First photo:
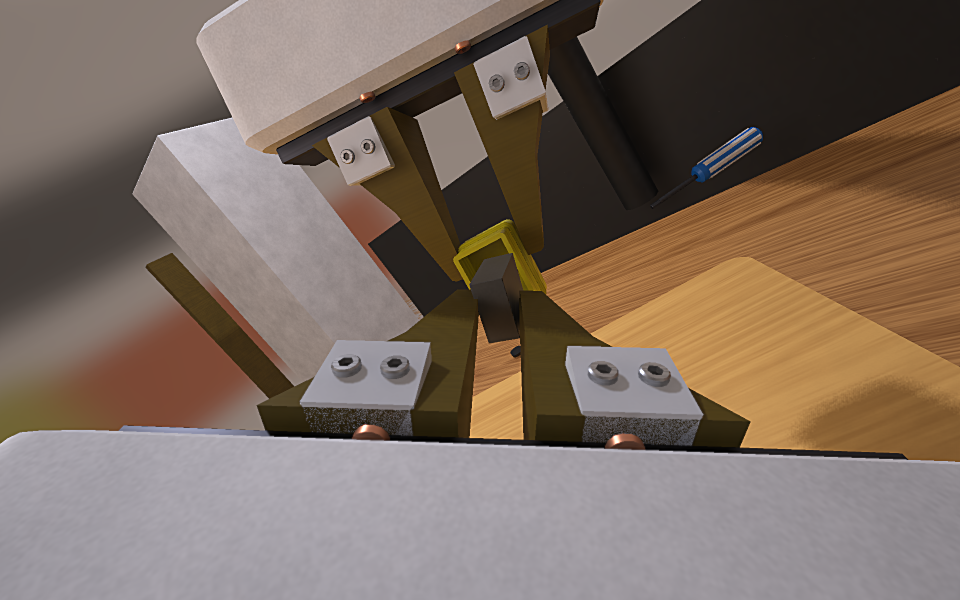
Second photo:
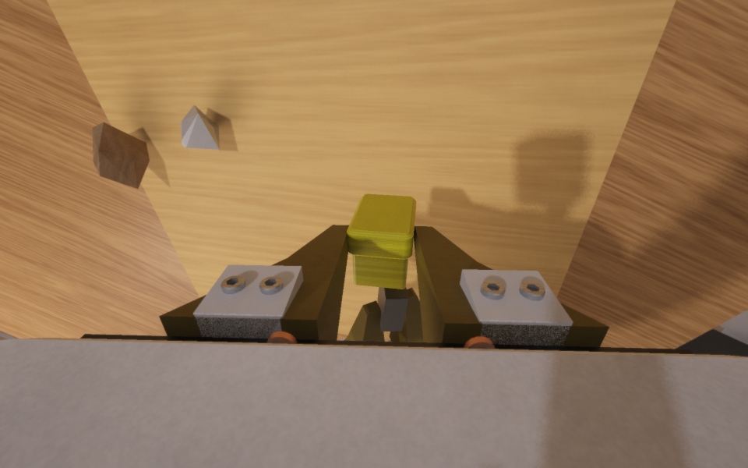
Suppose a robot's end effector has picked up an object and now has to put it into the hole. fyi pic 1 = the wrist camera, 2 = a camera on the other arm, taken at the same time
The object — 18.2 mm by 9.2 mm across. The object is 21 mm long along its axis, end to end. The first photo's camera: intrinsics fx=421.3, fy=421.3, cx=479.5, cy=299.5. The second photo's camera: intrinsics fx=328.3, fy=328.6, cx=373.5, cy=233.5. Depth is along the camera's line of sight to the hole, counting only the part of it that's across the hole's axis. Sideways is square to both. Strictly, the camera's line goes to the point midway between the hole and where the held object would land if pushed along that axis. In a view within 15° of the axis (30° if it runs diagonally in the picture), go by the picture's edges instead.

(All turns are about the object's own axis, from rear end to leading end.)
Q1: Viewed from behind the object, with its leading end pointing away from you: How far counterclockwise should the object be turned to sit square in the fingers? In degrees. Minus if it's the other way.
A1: -17
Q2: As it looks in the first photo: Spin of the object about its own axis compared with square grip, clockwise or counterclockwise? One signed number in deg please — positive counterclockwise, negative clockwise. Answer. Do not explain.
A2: 17
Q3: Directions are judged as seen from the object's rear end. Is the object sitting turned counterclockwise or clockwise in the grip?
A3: Counterclockwise
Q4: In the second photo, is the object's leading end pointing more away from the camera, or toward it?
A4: Toward
